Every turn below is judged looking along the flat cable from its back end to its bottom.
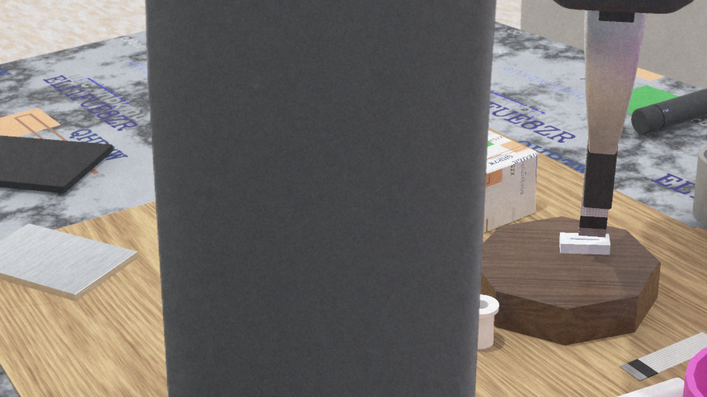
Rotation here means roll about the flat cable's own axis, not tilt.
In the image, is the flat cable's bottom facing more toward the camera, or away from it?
away
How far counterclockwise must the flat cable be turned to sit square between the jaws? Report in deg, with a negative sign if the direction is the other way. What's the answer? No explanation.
-5
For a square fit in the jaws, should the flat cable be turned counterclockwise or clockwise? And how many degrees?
clockwise, 5°
